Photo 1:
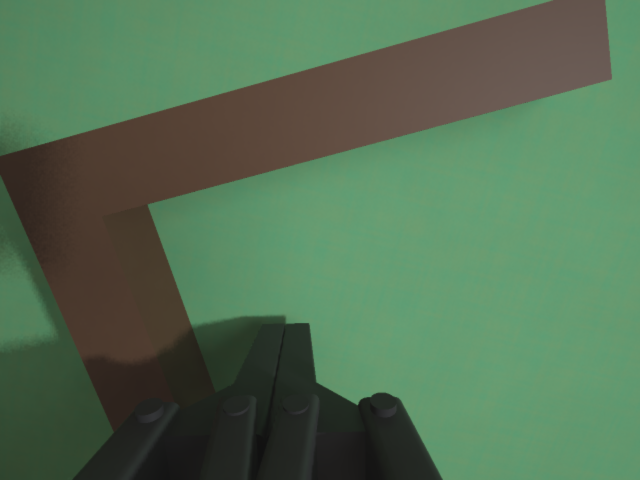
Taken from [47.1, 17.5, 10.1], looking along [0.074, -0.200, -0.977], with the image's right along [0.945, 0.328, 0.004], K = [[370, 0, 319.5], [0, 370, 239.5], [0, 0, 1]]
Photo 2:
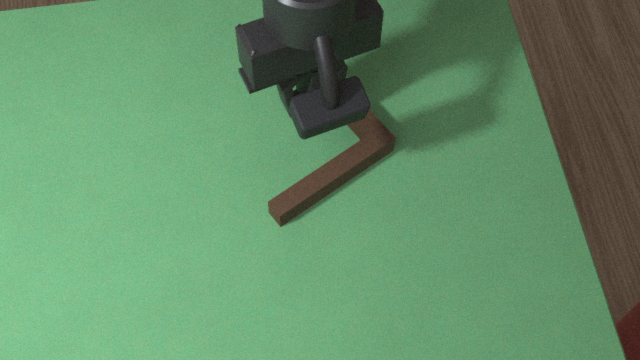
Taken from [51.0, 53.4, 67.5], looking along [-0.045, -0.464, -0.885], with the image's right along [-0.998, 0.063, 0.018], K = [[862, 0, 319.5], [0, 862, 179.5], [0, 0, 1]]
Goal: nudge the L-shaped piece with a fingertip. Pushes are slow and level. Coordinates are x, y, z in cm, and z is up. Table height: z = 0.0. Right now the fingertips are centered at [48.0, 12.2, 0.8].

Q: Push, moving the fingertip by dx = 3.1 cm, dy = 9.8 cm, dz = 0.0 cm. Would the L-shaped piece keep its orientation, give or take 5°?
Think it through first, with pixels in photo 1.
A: The push goes from [287, 356] to [546, 29].
In photo 1, it goes mostly up.
The center of mass is at [239, 209].
The push's line passes right of the center of mass.
Pushing up, right of the center of mass, turns it counterclockwise.
Answer: No.

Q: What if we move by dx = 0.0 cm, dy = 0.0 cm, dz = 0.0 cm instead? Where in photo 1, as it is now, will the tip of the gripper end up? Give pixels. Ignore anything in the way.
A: [287, 356]
